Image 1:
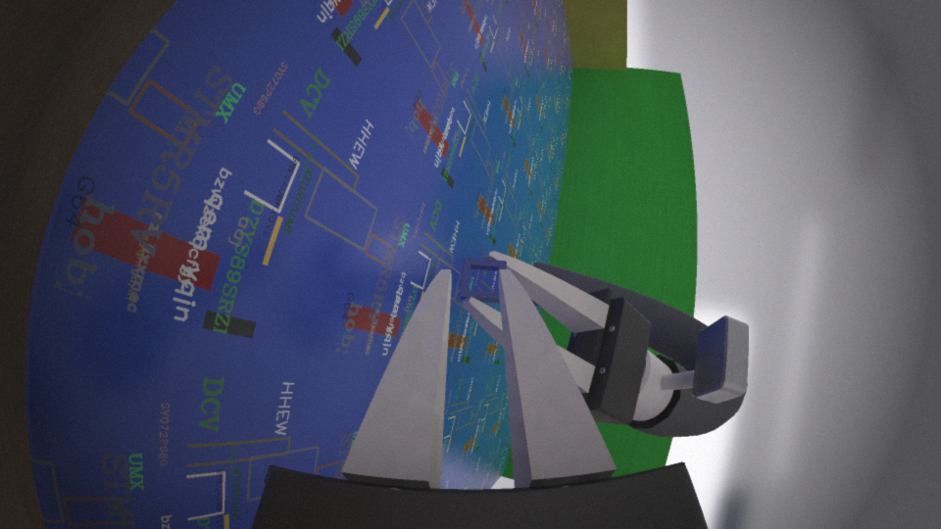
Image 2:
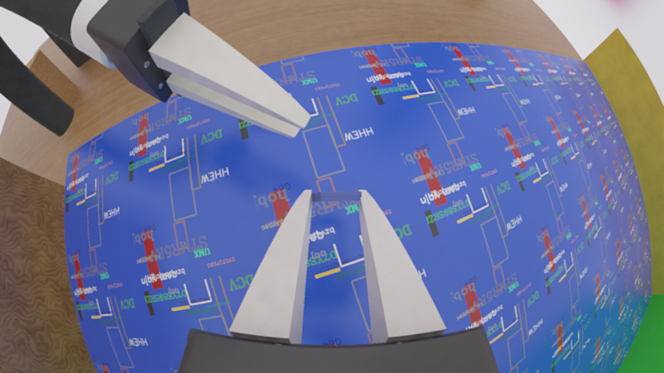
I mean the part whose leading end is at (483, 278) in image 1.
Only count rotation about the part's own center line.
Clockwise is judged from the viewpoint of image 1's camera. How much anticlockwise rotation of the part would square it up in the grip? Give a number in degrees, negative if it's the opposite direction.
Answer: -15
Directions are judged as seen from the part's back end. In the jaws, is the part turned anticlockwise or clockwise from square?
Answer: clockwise
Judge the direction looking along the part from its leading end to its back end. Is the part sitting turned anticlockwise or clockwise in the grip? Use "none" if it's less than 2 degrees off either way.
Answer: anticlockwise
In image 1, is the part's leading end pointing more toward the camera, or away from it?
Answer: toward
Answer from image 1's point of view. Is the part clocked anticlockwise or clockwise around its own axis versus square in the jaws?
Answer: anticlockwise
